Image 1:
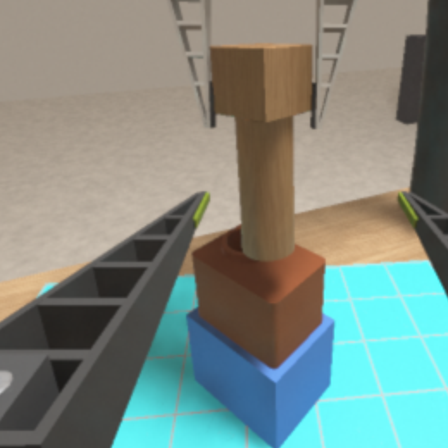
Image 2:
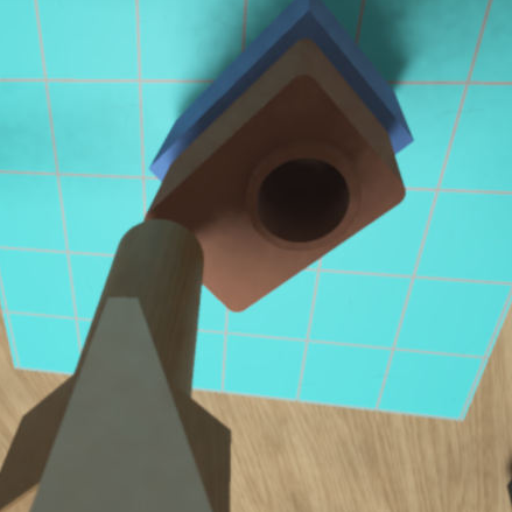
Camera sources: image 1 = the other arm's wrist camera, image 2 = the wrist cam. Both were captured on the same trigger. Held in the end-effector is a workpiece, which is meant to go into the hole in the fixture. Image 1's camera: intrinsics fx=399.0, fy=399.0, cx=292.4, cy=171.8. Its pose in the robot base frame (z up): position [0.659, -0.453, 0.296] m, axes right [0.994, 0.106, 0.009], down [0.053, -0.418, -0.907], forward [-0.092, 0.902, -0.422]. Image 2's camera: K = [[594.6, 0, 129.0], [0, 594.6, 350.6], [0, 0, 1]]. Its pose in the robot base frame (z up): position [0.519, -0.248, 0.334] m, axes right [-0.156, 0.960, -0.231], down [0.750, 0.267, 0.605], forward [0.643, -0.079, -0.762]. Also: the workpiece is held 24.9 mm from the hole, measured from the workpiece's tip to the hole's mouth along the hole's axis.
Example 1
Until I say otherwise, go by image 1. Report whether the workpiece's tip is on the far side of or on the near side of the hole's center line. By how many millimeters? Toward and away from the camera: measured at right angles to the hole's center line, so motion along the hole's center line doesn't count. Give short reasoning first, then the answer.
Image 1: tip at [268, 246], hole at [248, 239]
Image 2: tip at [159, 260], hole at [301, 202]
Let g be the gap along the axis, d the offset away from image 1's camera, and s the offset to the right in image 1
s ≈ 12.9 mm
In image 1 it looks -5.1 mm out along the axis: 0.83 g + 0.56 d - 0.02 s = -5.1
In image 2 it looks -46.4 mm across the axis (right is positive): 0.99 d - 0.11 s = -46.4
Solving: g = 24.8 mm, d = -45.4 mm
Answer: 45.4 mm to the near side

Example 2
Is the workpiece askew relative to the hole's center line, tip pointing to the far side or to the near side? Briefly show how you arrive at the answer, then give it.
If it were straight, the workpiece would be seen about 55° from end-on
It's seen about 60° from end-on
Its tail end leans 60 - 55 = 5° to the far side, so its tip points to the near side
Answer: near side
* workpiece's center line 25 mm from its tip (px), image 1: [267, 207]
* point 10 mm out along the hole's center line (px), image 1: [247, 227]
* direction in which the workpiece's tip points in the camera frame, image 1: [0.01, 0.94, 0.34]
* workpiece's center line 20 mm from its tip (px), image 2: [152, 291]
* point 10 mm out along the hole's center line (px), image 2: [301, 214]
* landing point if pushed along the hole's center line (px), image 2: [172, 227]
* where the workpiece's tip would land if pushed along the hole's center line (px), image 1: [269, 280]

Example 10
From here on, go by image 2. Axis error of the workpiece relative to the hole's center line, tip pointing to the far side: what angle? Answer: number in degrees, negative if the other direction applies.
1
